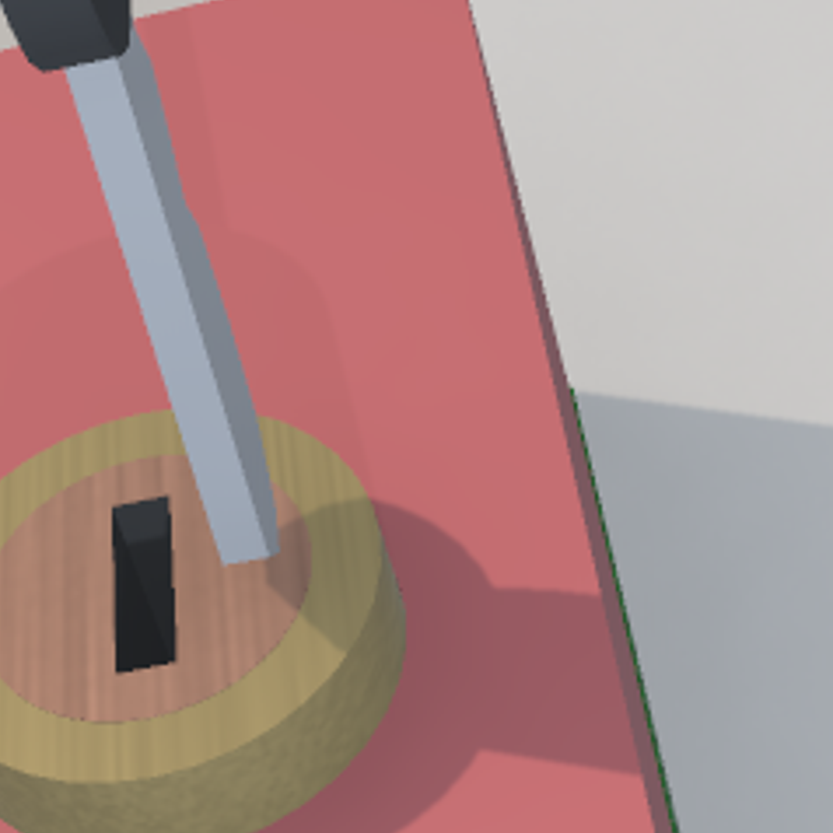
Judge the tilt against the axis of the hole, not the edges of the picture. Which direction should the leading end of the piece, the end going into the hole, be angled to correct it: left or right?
right
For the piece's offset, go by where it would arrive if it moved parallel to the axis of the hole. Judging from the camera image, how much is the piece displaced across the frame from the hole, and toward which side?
5.2 mm toward the right
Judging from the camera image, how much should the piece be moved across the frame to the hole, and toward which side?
5.2 mm toward the left
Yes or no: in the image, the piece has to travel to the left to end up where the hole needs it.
Yes
